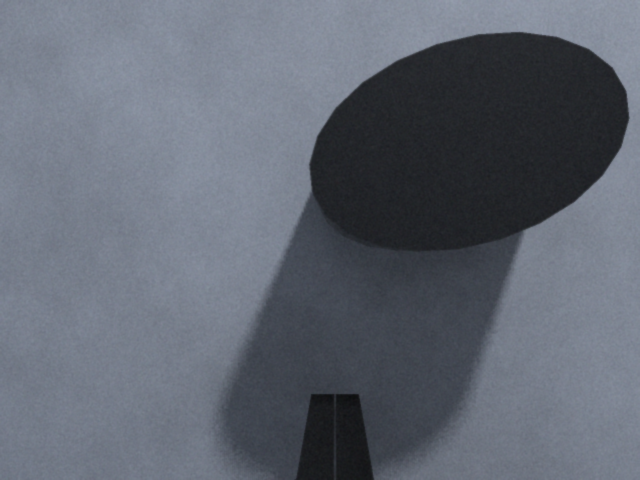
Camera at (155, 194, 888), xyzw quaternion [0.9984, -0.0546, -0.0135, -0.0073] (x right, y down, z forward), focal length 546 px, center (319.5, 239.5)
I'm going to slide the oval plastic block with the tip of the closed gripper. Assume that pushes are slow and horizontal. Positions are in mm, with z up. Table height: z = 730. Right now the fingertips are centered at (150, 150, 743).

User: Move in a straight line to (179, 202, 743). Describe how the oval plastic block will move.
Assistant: It slides along with almost no turn.

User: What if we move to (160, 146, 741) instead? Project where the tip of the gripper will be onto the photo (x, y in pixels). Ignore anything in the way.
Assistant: (372, 424)

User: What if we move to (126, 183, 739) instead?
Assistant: (234, 297)

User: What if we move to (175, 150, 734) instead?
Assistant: (422, 393)
